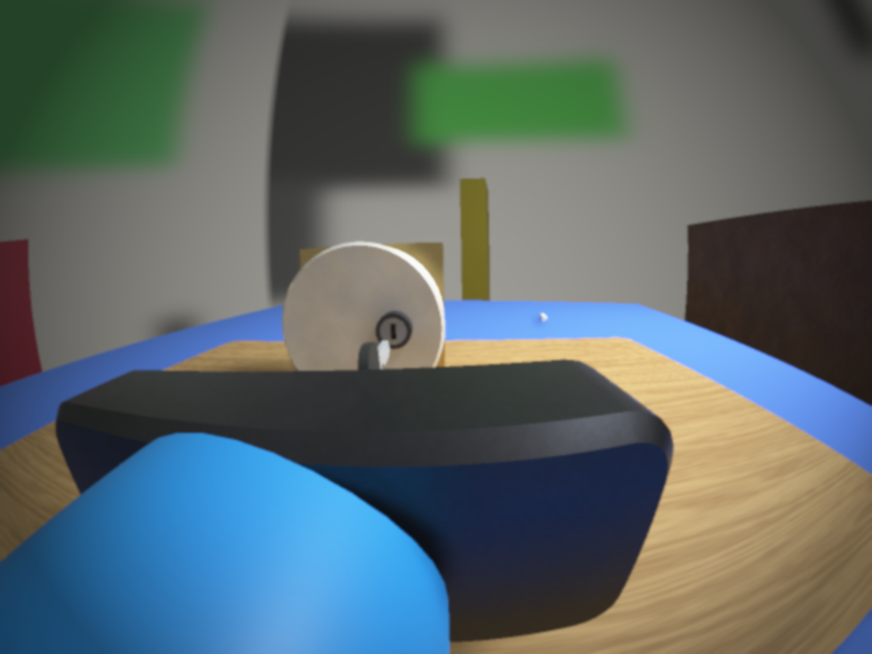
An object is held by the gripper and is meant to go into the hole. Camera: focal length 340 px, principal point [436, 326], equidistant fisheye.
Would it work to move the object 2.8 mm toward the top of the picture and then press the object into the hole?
Yes. It's already straight, so go ahead.
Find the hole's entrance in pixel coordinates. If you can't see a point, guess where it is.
[393, 331]
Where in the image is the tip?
[386, 347]
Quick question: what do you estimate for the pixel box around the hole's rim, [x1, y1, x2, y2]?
[390, 323, 396, 339]
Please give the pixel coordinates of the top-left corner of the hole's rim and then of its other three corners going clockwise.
[390, 323], [395, 323], [396, 339], [390, 339]
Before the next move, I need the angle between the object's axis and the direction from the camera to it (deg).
15
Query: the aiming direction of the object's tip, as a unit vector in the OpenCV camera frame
[-0.01, -0.16, 0.99]
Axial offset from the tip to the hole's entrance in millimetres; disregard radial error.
Hard to tell from nearly end-on: roughly 12 to 31 mm. A side view would help.
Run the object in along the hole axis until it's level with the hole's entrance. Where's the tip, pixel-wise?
[393, 336]
